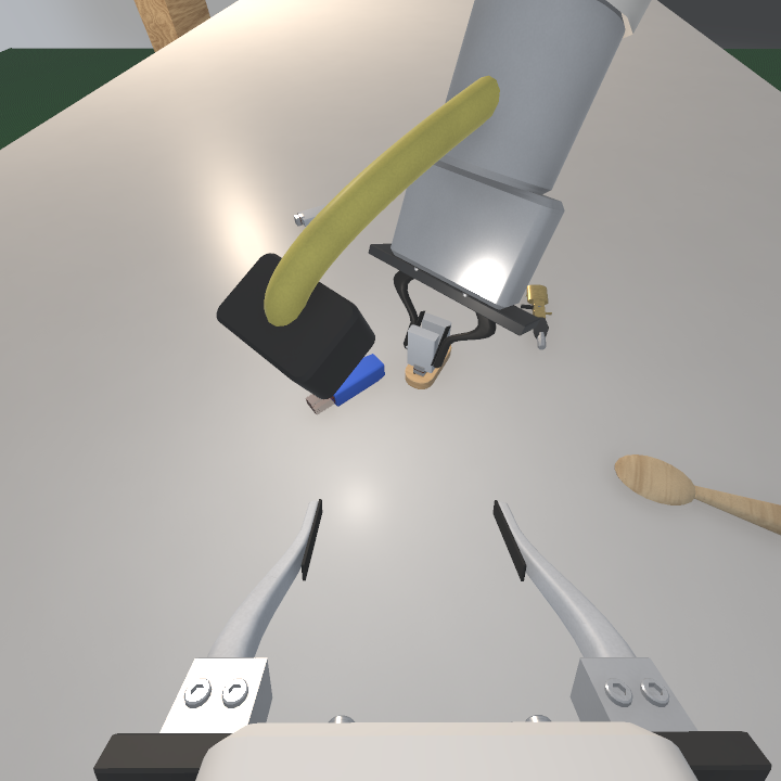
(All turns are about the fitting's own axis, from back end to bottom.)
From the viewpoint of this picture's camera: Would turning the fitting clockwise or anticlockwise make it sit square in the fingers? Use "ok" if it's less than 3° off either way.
Clockwise

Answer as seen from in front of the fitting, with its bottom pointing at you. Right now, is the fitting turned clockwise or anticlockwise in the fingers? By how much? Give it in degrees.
Clockwise, 13°

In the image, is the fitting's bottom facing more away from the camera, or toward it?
Away
